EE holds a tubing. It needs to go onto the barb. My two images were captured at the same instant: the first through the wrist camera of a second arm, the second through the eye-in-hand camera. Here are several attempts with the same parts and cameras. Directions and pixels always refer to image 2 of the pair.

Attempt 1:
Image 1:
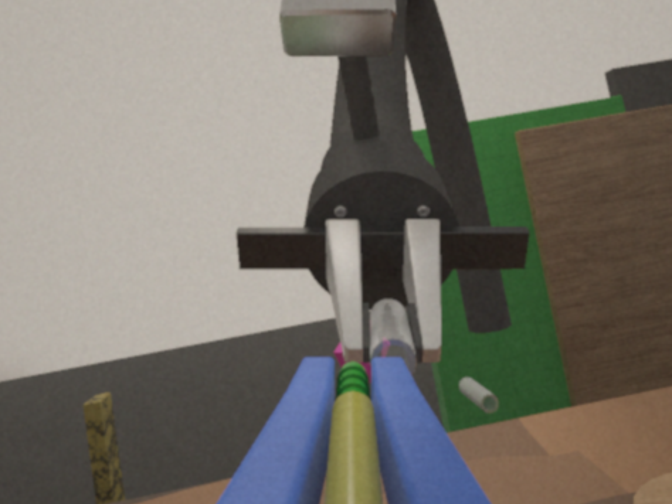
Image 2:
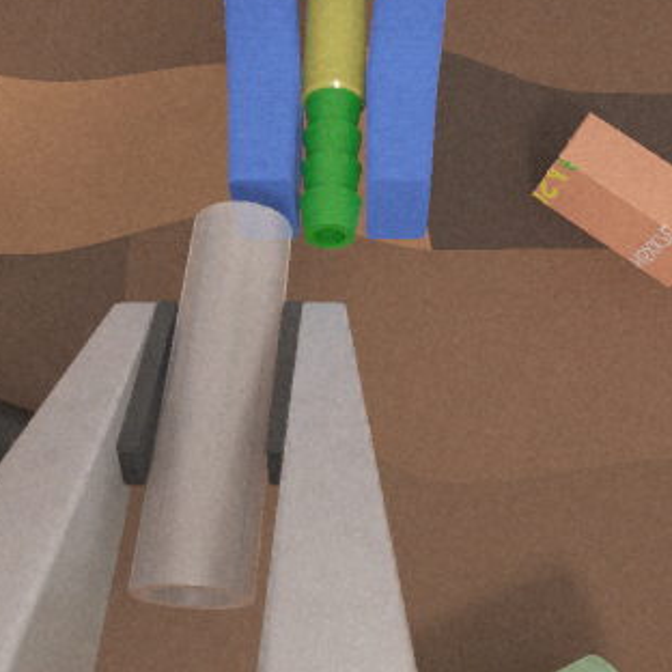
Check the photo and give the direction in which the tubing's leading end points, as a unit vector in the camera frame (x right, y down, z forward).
[0.04, -0.78, 0.62]

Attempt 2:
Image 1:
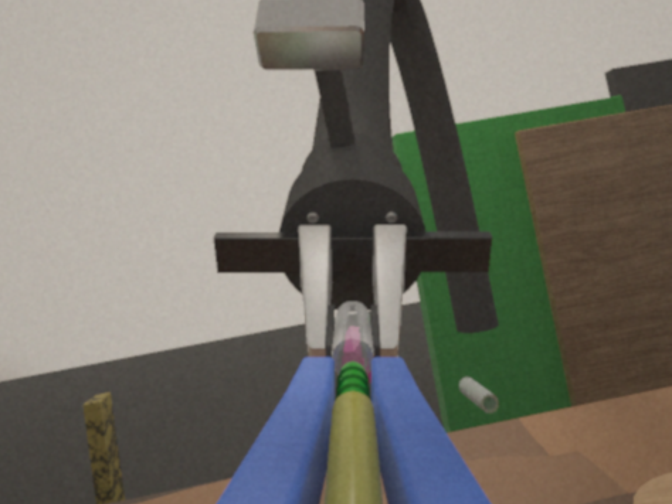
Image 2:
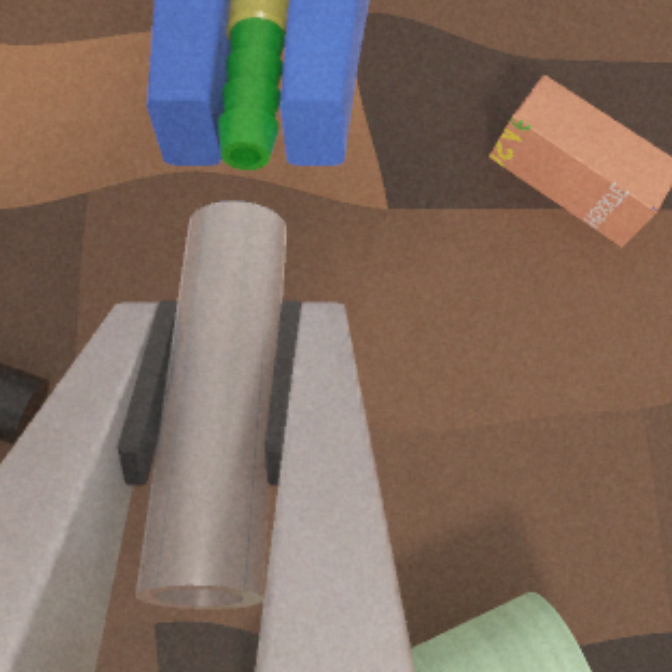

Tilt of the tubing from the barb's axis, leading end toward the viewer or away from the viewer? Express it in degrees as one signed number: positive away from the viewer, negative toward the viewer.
0.0

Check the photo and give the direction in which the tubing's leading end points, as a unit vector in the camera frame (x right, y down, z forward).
[0.00, -0.78, 0.62]

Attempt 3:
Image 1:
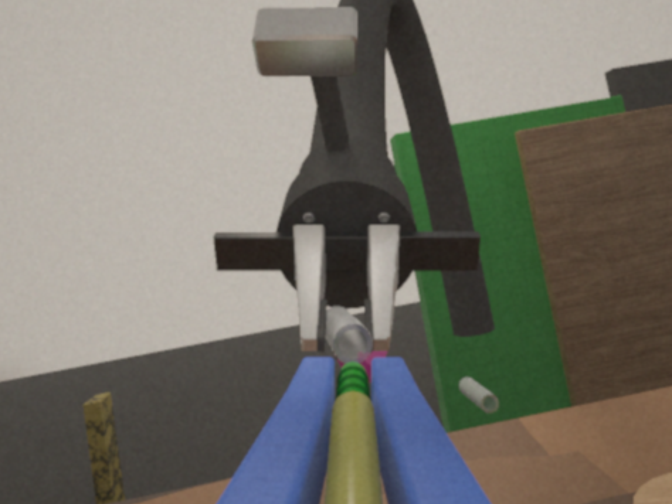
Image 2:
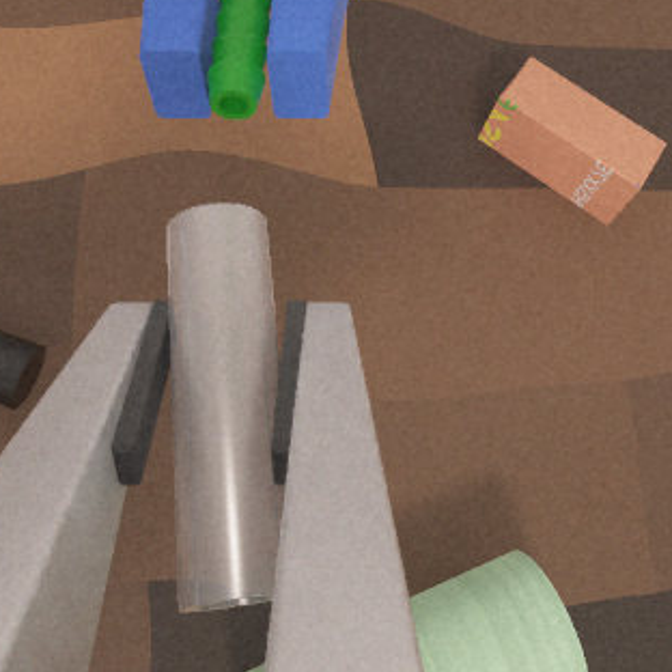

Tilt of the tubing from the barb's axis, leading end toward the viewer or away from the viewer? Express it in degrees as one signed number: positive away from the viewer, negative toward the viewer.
-6.0

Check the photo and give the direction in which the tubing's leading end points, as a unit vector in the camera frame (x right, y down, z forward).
[-0.15, -0.84, 0.52]
